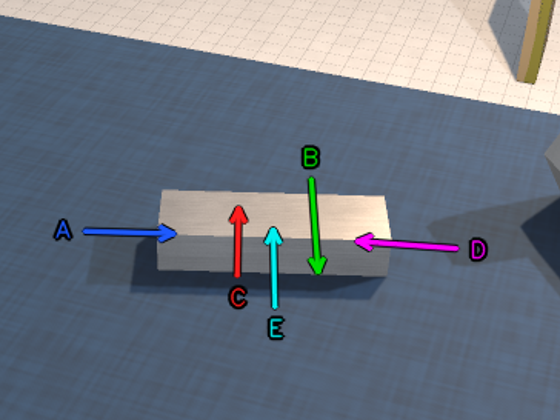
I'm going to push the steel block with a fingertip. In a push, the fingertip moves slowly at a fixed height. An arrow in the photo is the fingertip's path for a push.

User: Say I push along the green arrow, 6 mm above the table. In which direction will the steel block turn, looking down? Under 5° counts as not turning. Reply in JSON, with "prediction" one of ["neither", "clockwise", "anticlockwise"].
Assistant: {"prediction": "clockwise"}

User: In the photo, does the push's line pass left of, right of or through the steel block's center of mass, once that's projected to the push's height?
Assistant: Right of it

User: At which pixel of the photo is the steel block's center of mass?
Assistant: (272, 232)
